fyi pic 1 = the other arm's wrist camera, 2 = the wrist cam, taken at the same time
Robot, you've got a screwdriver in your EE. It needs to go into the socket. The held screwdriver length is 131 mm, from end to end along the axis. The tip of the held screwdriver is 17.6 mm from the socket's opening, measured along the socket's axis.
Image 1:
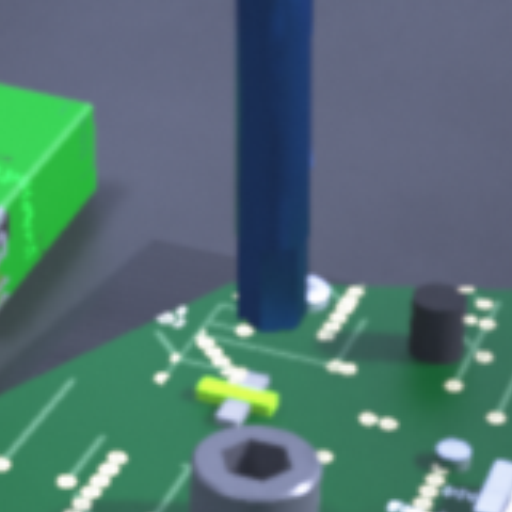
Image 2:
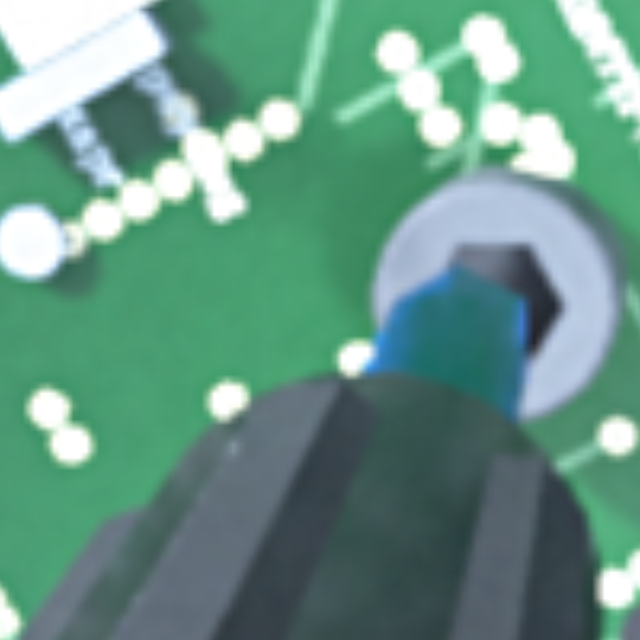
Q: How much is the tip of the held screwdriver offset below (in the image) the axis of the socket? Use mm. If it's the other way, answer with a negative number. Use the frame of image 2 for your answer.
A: -1

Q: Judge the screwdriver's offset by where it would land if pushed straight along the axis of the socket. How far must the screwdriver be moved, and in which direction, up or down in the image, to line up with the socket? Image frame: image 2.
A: 1 mm down

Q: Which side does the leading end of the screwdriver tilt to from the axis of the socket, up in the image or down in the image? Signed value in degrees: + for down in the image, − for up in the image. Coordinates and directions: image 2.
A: -1

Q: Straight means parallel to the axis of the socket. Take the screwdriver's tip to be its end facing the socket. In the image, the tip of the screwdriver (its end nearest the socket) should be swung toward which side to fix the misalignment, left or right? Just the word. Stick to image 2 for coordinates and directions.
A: right
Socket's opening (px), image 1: (256, 459)
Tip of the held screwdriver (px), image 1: (272, 317)
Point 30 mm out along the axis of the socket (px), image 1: (272, 207)
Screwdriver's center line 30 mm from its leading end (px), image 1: (274, 56)
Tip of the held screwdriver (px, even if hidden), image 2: (460, 334)
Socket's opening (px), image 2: (495, 305)
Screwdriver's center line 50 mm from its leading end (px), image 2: (384, 561)
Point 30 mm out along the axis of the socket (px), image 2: (433, 395)
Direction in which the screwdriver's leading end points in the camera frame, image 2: [-0.05, -0.26, 0.96]
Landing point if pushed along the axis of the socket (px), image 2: (494, 287)
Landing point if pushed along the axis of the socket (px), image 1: (263, 464)

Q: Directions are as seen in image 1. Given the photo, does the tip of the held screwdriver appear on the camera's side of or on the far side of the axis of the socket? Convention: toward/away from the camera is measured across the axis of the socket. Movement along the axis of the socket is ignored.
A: Camera's side
